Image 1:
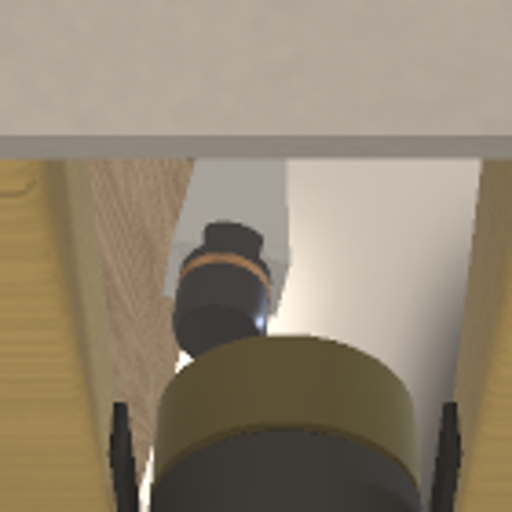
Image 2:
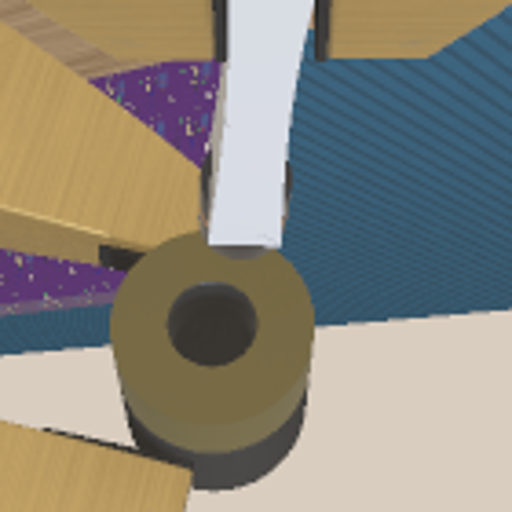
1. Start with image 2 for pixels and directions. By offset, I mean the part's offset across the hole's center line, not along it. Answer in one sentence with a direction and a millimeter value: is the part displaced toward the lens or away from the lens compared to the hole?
It is displaced 5.5 mm away from the lens.

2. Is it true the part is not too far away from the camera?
No

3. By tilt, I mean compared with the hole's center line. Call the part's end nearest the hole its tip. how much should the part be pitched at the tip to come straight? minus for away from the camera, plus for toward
+4°

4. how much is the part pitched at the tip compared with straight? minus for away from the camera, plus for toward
-4°

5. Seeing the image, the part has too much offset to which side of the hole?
The right

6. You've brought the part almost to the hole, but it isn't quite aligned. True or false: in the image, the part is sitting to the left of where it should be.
False

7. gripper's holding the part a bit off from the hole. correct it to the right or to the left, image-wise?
to the left

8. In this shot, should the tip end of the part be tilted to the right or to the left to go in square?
It should be tilted to the right.

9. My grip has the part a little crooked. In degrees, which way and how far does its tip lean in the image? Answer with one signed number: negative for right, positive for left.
2°
